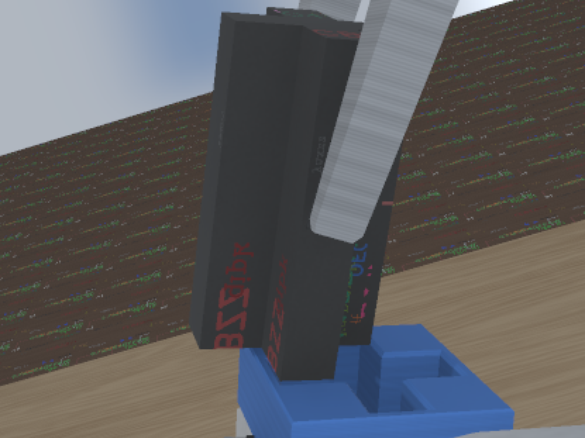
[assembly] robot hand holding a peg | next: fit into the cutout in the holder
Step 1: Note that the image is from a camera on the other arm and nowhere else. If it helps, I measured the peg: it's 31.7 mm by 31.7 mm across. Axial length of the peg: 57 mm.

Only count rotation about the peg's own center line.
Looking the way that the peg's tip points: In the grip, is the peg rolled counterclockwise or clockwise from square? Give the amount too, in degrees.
counterclockwise, 6.4°
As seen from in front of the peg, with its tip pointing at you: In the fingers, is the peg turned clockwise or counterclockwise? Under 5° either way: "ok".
clockwise
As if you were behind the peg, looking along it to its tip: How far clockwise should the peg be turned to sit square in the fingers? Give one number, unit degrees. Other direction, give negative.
+6.4
